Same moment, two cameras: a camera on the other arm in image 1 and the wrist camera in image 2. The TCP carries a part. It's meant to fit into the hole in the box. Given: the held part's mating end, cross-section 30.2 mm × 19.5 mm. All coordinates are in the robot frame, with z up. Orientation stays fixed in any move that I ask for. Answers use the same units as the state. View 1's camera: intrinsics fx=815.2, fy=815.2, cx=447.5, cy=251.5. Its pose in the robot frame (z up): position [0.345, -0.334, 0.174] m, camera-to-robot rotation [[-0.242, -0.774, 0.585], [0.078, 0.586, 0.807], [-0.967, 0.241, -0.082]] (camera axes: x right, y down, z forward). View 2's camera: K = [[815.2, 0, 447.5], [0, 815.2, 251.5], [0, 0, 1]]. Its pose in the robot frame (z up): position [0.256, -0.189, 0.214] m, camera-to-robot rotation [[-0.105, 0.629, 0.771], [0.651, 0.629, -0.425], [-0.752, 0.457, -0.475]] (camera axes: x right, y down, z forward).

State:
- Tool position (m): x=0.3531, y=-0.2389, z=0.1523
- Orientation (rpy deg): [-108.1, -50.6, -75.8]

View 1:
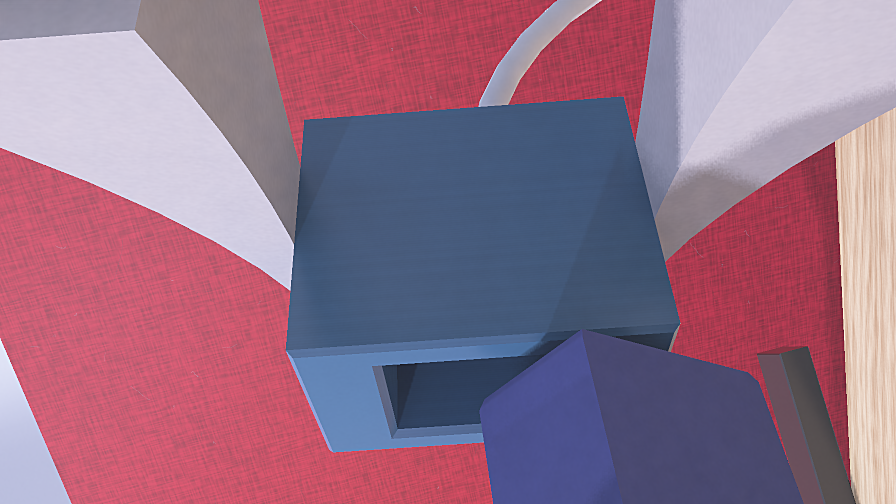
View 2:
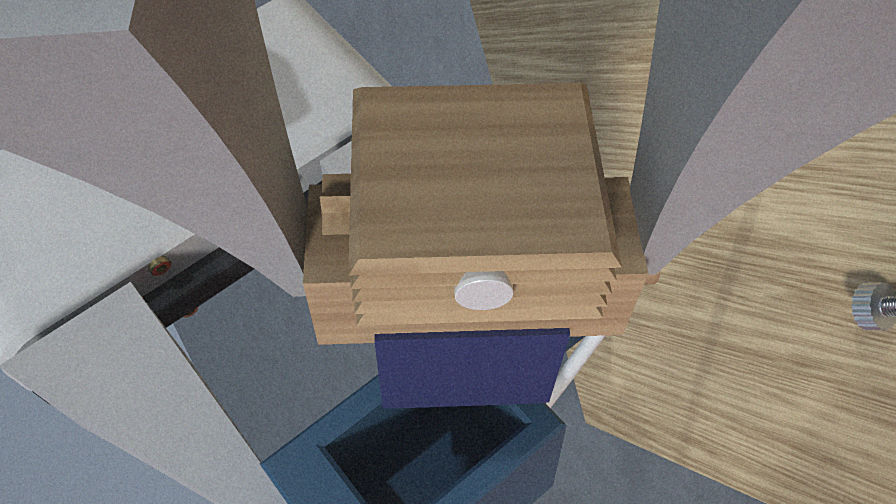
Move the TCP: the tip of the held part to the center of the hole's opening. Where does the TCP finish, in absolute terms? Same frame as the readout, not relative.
x=0.3581, y=-0.2334, z=0.1659
